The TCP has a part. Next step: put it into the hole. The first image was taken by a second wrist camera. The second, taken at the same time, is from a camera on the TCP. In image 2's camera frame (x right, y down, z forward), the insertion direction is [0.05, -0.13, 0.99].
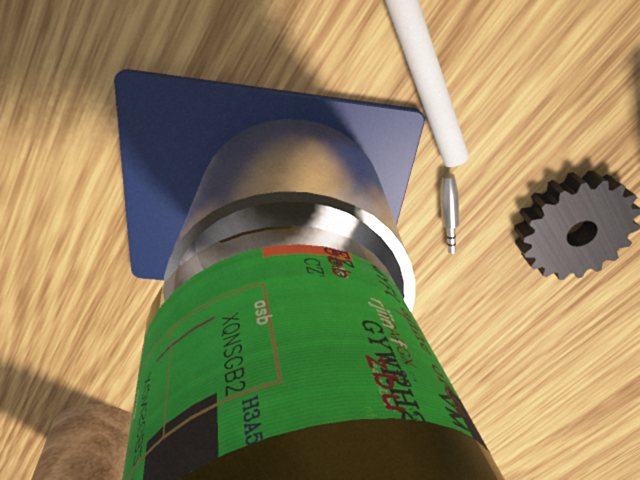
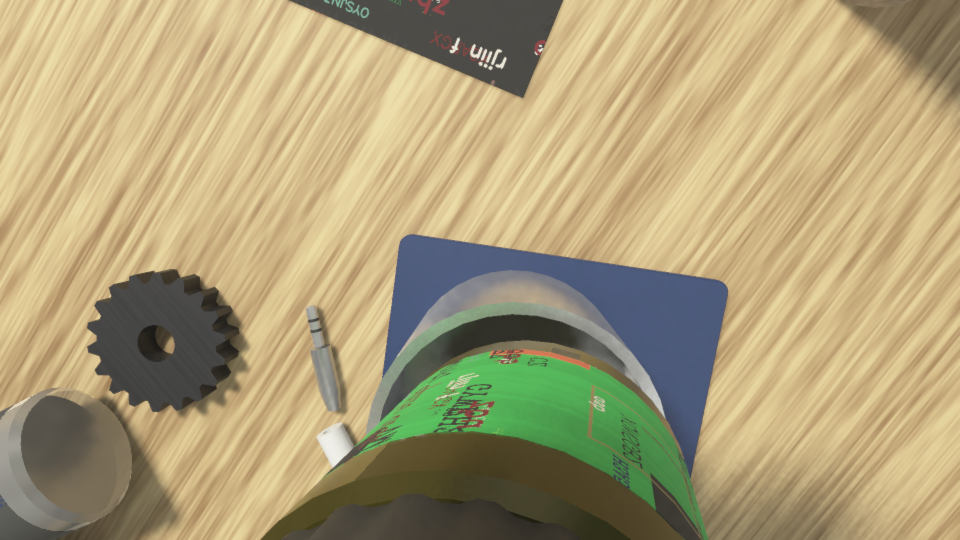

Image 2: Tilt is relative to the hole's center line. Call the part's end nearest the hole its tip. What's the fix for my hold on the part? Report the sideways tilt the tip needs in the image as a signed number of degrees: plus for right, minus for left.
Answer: -9°
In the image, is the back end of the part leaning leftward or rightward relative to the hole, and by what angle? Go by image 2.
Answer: Leftward, 9°
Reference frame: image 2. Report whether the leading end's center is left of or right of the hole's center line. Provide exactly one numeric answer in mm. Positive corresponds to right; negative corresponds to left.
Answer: 3.0
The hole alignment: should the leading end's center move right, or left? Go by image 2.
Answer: Left
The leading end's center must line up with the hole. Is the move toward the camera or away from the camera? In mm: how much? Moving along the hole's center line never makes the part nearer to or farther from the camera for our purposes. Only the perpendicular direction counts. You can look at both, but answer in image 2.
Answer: Toward, 2.3 mm
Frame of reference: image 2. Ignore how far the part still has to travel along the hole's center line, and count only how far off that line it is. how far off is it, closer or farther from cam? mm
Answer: farther, 2.3 mm
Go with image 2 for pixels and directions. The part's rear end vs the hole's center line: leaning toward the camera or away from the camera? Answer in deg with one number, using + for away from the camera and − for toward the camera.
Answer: -1
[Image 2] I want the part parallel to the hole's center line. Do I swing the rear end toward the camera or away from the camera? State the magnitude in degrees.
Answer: Away, 1°
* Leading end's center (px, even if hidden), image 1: (277, 328)
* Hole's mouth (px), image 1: (290, 303)
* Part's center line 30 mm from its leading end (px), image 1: (297, 431)
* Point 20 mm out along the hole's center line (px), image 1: (290, 357)
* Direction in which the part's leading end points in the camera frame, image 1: [-0.21, -0.53, 0.82]
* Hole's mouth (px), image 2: (515, 451)
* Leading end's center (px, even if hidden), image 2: (531, 485)
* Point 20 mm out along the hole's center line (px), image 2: (516, 495)
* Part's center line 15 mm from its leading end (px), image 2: (521, 523)
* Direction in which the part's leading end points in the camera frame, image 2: [0.21, -0.11, 0.97]
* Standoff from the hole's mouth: 12.0 mm
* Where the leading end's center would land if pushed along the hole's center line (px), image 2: (529, 460)
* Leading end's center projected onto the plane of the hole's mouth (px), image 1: (279, 297)
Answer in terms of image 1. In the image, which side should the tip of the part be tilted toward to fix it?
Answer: Right
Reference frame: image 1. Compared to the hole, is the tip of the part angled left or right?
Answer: Left.
